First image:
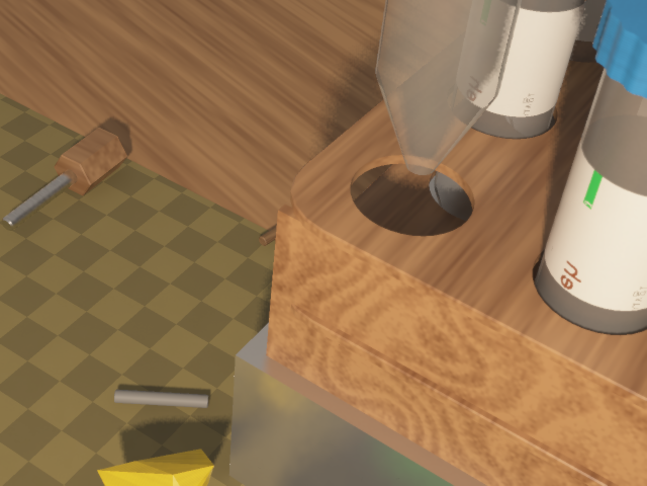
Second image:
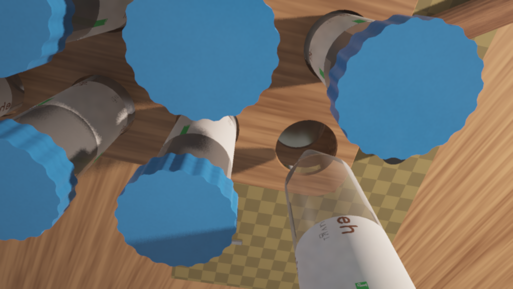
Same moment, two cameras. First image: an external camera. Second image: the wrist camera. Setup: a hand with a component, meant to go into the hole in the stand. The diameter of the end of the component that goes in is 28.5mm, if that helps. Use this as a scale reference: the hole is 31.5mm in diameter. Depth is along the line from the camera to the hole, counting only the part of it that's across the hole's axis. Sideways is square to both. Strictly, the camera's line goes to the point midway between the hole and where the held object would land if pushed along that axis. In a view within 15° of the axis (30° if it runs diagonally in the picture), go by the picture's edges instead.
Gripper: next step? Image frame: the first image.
It's lined up and straight, so slide it straight in.
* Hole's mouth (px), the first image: [412, 193]
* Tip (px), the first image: [420, 166]
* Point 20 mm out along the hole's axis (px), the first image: [425, 129]
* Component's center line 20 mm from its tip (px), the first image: [433, 98]
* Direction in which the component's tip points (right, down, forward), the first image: [-0.09, 0.73, 0.67]
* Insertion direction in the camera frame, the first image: [-0.09, 0.73, 0.67]
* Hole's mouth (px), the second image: [306, 148]
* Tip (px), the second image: [309, 156]
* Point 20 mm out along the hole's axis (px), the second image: [313, 168]
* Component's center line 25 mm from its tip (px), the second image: [319, 184]
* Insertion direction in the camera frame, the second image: [-0.01, -0.43, 0.90]
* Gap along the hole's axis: 9.1 mm
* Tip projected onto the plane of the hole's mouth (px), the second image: [306, 147]
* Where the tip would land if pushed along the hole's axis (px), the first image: [414, 194]

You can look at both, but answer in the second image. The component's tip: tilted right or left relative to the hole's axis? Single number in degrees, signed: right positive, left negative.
0
